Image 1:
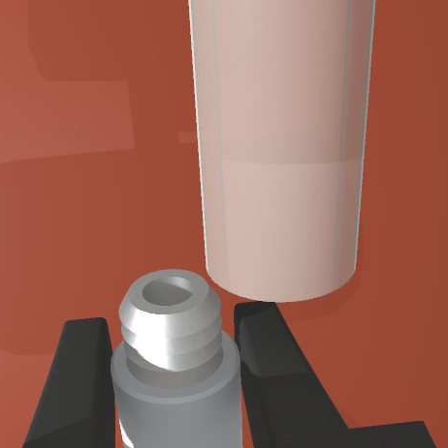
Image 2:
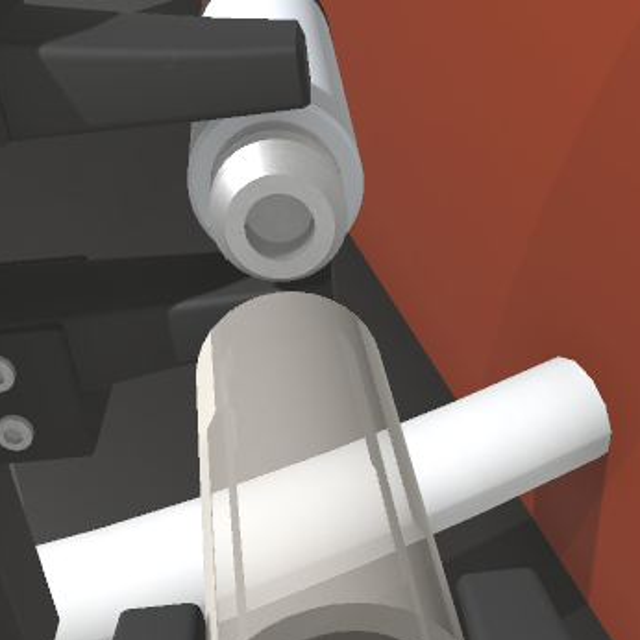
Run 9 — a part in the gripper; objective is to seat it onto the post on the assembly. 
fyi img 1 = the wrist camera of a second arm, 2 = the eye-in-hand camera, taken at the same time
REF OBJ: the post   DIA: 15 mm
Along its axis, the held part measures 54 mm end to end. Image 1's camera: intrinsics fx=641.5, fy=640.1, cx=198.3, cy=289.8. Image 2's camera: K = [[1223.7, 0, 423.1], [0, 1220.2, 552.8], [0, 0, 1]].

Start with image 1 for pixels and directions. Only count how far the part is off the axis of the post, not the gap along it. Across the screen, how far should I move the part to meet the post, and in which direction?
16.0 mm to the left
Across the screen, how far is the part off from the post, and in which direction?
16.0 mm to the right
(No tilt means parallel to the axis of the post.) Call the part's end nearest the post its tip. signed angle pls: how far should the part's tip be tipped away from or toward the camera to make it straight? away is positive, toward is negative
+2°
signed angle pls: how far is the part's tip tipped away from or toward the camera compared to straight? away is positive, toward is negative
-2°
